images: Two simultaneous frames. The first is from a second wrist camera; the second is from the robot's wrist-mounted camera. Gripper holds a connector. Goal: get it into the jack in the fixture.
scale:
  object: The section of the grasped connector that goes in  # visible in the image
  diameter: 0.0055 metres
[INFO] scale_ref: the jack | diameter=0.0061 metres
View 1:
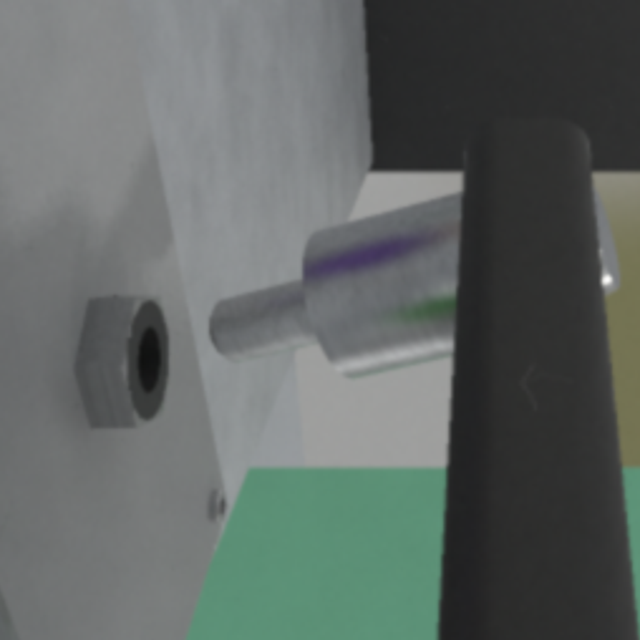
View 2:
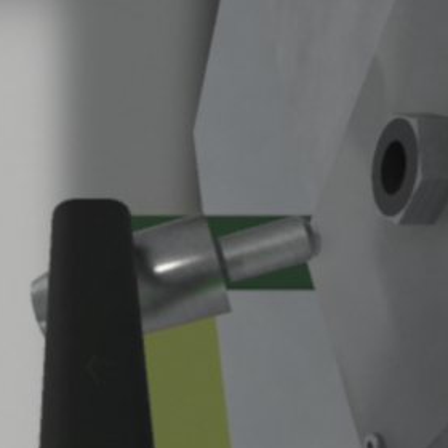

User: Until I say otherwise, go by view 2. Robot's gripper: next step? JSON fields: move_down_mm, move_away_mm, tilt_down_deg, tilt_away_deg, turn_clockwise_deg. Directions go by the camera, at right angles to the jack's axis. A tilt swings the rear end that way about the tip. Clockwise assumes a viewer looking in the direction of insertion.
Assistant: {"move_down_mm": -7.6, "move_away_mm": -0.8, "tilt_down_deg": -17, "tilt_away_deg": -10, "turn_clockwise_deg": 0}
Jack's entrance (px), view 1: (149, 359)
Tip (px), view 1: (221, 333)
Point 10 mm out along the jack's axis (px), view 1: (259, 359)
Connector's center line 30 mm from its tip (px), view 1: (562, 248)
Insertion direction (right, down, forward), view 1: [-1.00, 0.00, 0.00]
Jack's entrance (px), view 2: (393, 168)
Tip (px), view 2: (311, 235)
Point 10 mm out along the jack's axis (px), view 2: (304, 168)
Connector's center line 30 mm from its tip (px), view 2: (68, 304)
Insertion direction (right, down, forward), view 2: [1.00, 0.00, 0.00]
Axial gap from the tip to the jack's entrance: 0.86 cm
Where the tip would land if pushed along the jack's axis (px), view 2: (385, 235)
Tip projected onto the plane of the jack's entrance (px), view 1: (119, 333)
